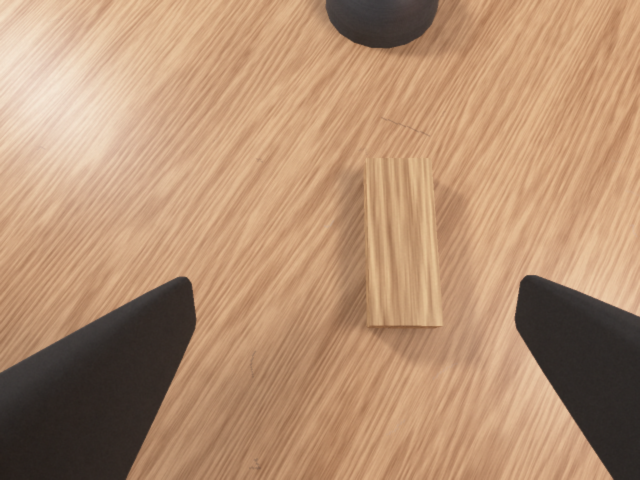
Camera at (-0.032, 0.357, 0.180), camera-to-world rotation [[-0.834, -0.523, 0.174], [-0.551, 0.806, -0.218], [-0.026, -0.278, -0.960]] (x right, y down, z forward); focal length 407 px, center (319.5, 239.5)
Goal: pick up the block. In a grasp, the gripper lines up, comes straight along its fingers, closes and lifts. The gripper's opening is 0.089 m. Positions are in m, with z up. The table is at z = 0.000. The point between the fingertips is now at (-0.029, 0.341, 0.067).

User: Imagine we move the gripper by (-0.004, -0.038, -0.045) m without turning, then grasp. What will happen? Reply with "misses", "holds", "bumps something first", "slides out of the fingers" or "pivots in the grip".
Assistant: misses

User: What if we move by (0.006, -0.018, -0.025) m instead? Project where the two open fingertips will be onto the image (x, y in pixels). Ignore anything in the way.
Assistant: (236, 257) and (493, 255)

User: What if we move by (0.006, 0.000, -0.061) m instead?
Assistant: (230, 313) and (441, 312)

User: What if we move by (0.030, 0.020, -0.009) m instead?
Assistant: (86, 308) and (380, 307)

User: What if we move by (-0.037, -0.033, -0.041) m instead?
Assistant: (358, 296) and (599, 295)

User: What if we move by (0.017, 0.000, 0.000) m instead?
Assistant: (148, 269) and (461, 267)

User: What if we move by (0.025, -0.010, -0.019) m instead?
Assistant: (171, 244) and (435, 242)
